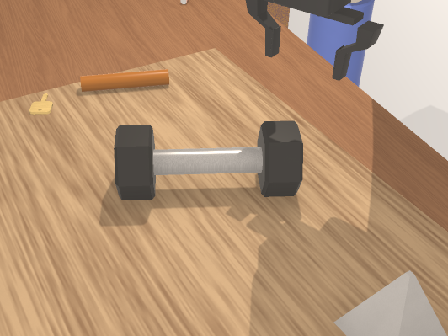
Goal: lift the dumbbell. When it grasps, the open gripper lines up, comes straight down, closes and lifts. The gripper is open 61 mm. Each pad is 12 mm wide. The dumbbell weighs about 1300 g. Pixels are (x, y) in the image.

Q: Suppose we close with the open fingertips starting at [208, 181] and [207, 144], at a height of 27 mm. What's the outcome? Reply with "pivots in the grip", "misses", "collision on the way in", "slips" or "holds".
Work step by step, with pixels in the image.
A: Way in: clear.
The fingers overlap it by 15 mm from their tips.
Width at the pads: 23 mm
Once gripped, the pads press on it head-on.
Weight: about 1300 g
Center of mass: [207, 161], 1 mm horizontally from the middle of where it's gripped
The pads can hold that.
Answer: holds
